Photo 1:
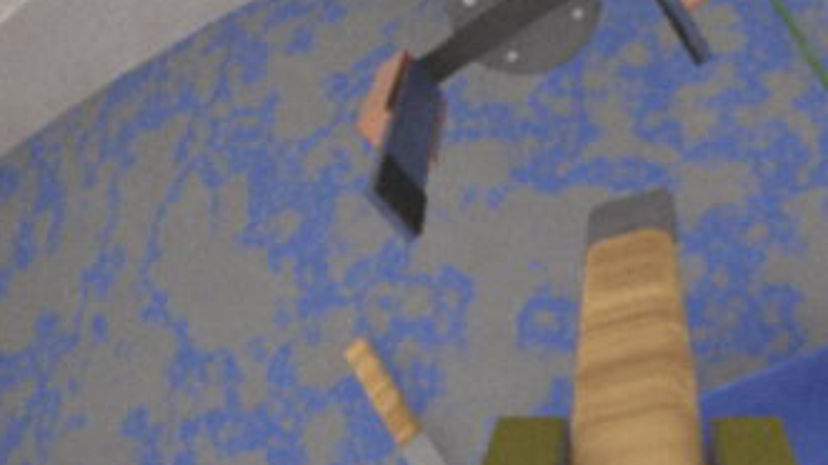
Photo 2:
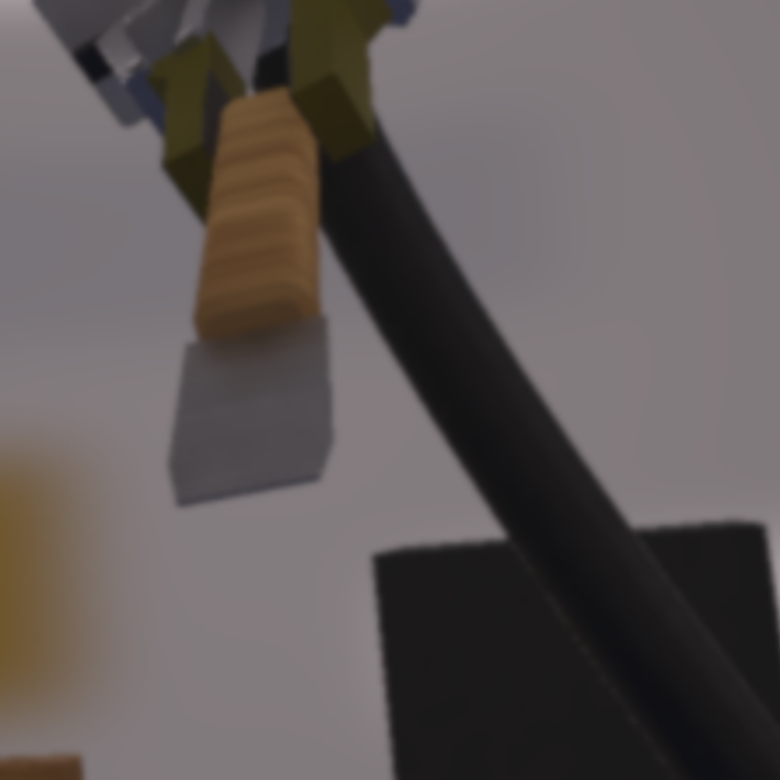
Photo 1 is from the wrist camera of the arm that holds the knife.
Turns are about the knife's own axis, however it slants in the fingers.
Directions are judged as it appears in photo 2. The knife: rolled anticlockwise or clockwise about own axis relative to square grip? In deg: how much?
clockwise, 16°
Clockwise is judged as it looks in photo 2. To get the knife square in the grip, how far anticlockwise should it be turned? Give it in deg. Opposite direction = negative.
16
